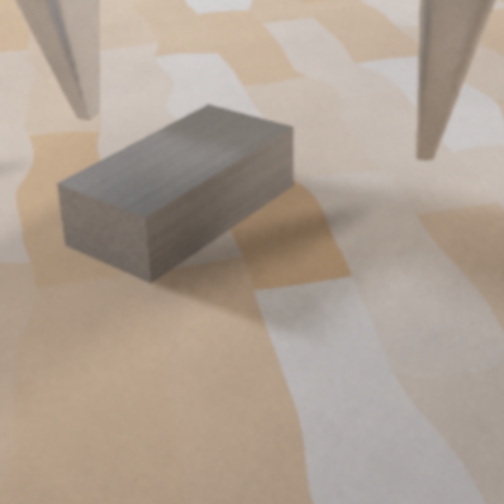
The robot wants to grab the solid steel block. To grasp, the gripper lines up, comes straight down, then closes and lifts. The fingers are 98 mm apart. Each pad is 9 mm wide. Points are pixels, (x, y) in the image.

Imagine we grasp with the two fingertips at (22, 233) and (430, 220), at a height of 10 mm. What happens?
It slips out of the fingers as they lift.
